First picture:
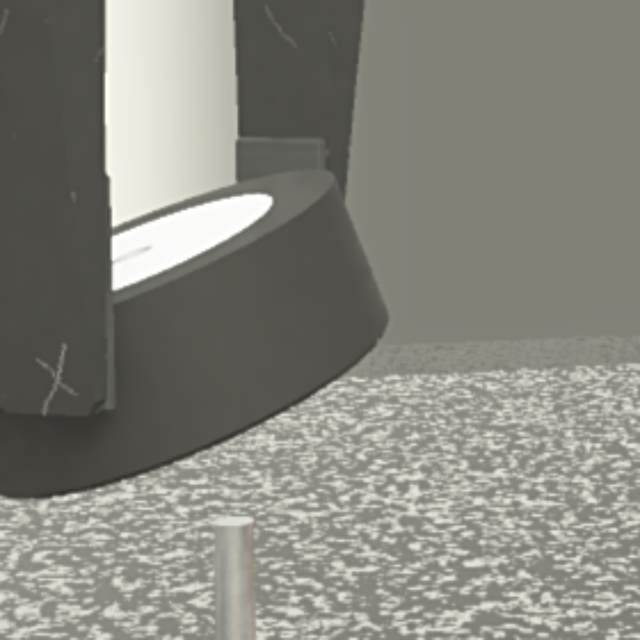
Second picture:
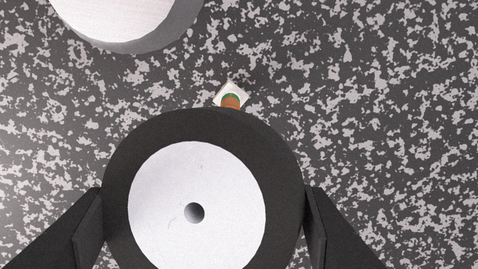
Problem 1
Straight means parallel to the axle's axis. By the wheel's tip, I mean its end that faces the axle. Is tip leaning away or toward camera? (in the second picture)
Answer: away
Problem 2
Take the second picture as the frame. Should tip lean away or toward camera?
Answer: toward
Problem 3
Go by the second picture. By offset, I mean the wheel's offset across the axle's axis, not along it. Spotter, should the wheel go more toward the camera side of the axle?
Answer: No
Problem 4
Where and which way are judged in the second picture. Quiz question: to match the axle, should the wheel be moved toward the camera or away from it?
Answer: Away from it
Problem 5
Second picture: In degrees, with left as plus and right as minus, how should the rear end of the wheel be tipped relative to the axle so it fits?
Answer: -14°
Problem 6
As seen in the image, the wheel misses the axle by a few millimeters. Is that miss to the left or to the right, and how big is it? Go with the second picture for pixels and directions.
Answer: To the left, 2.6 mm
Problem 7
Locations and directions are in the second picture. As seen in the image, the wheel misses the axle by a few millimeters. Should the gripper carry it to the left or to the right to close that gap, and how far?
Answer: To the right, 2.6 mm
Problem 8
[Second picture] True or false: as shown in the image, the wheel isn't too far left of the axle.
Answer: False
